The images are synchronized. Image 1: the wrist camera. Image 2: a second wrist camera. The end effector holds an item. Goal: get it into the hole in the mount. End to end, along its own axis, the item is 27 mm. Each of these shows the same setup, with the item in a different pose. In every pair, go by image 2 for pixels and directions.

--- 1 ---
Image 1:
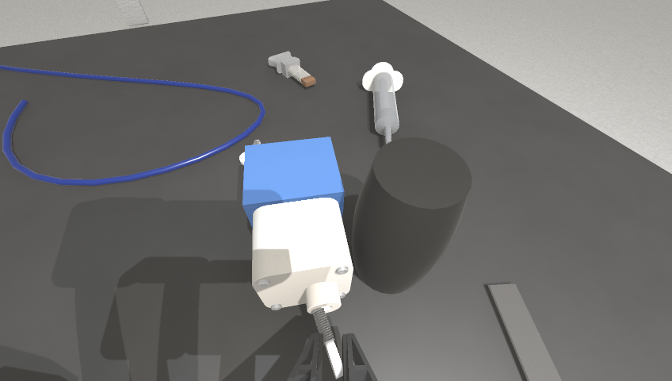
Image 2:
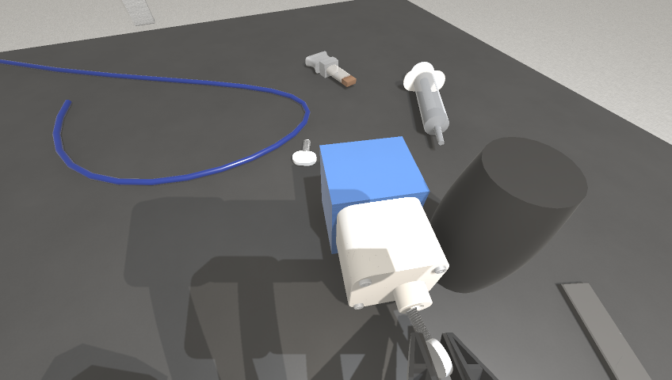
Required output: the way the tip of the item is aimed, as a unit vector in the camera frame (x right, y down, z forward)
[-0.37, -0.76, 0.54]

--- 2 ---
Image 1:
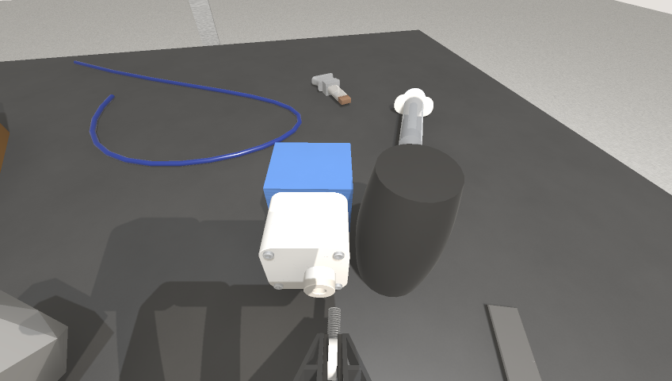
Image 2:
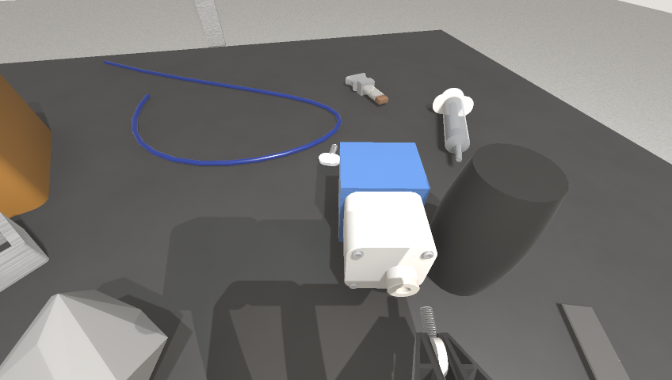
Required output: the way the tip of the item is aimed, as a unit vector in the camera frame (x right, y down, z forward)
[0.03, -0.72, 0.69]

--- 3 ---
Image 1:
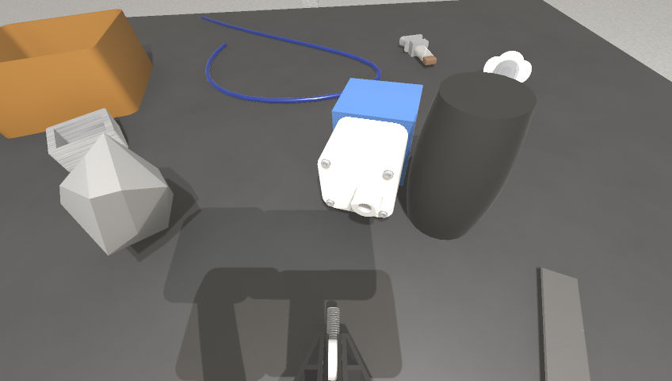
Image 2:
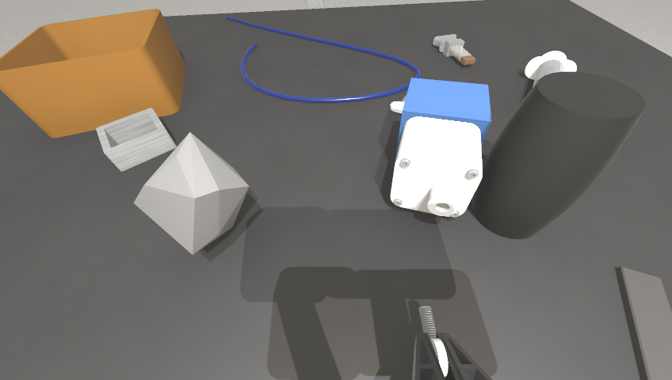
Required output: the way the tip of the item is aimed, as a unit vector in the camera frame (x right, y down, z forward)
[0.00, -0.75, 0.66]

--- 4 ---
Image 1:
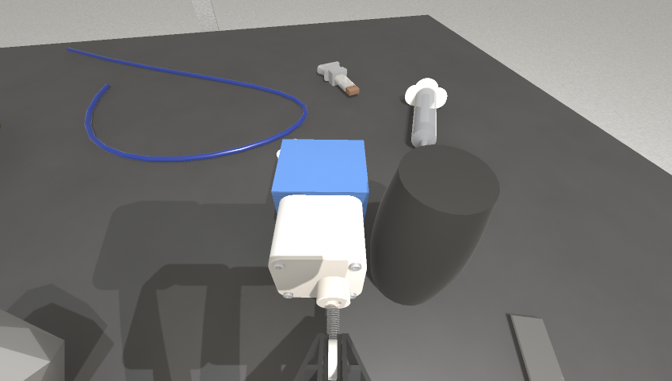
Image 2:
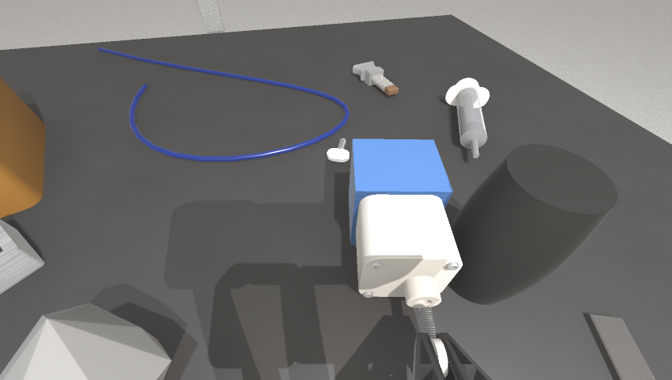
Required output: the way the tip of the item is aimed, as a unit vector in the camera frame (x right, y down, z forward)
[0.00, -0.75, 0.66]

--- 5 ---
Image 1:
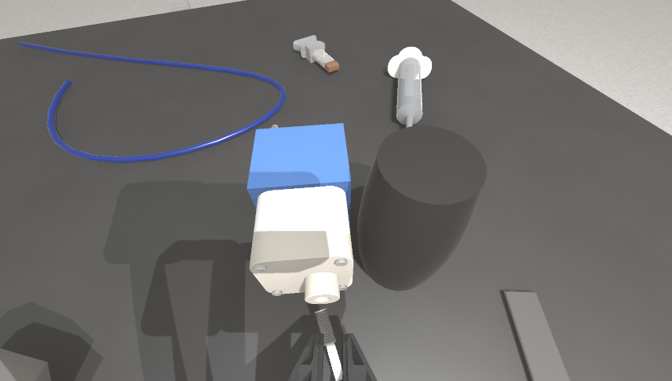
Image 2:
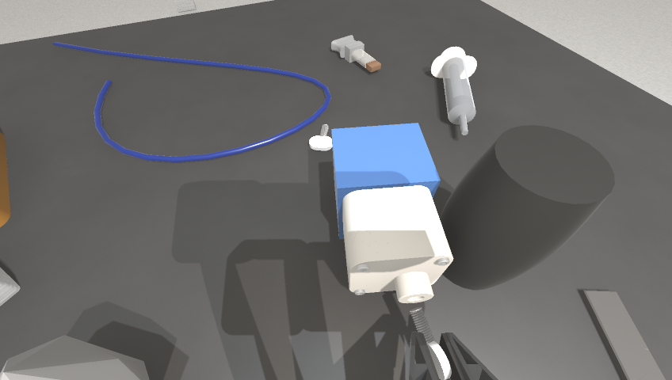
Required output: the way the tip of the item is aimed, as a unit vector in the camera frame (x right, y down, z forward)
[-0.31, -0.89, 0.33]
